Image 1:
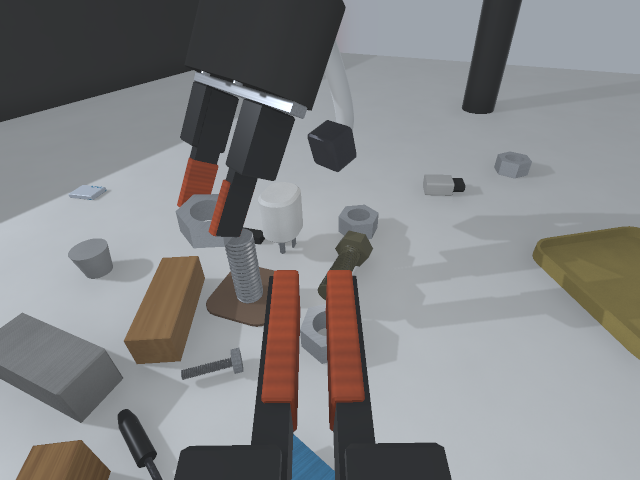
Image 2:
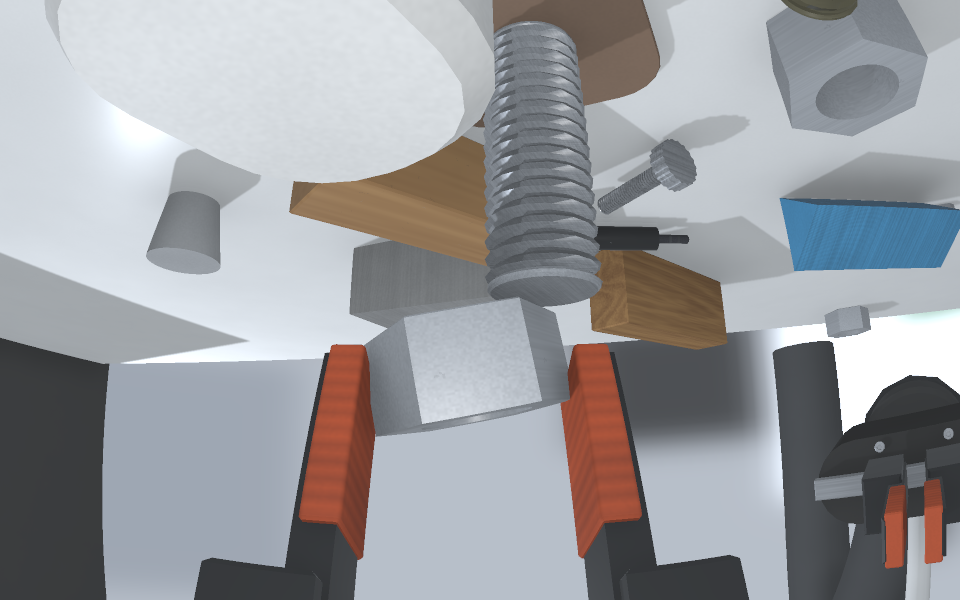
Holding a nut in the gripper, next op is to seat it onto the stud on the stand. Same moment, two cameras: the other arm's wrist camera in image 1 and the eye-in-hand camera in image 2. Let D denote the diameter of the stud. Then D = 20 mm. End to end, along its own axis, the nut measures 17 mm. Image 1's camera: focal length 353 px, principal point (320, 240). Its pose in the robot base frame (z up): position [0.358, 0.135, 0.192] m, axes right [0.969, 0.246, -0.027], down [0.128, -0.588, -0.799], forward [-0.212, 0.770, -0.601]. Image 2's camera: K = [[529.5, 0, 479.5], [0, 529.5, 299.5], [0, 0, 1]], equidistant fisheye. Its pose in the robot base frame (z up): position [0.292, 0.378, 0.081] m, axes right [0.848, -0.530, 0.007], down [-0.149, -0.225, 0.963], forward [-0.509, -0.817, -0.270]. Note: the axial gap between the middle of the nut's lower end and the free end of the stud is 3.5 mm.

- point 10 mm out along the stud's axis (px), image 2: (546, 351)
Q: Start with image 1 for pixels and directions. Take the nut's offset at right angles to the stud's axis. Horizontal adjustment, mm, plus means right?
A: 16.3 mm
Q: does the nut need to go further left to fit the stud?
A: no
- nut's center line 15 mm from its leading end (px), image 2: (474, 408)
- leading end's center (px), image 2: (459, 328)
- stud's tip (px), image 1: (238, 236)
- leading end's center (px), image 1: (210, 230)
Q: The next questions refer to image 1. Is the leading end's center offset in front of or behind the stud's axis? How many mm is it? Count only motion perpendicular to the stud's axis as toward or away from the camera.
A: behind, 8.7 mm
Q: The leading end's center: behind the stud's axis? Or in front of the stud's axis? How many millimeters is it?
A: behind, 8.7 mm
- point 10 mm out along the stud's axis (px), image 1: (235, 223)
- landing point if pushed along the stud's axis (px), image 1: (211, 234)
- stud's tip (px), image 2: (544, 292)
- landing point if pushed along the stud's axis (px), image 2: (459, 310)
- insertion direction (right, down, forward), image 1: [0.03, 0.80, 0.60]
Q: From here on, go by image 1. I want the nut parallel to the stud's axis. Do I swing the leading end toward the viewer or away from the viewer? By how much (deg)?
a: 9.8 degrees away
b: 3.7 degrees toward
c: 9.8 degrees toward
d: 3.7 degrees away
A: c
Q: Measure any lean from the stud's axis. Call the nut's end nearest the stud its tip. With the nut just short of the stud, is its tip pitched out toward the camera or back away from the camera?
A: Back away from the camera
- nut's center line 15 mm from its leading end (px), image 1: (207, 212)
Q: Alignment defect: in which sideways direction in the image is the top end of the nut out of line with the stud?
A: Right
